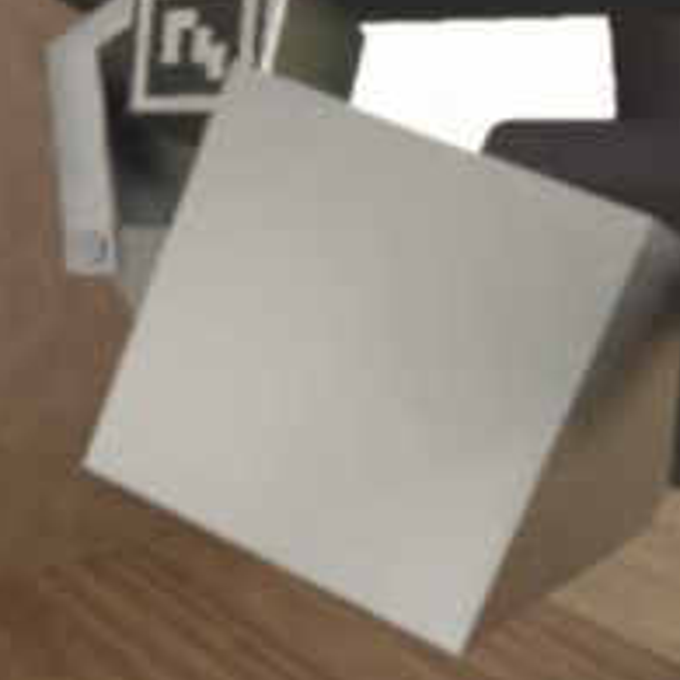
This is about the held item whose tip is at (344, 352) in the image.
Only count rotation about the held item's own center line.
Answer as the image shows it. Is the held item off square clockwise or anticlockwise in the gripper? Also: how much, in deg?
clockwise, 19°

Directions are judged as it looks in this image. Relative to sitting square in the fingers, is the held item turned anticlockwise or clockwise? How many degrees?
clockwise, 19°

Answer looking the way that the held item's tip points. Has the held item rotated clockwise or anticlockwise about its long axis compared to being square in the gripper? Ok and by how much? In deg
anticlockwise, 19°
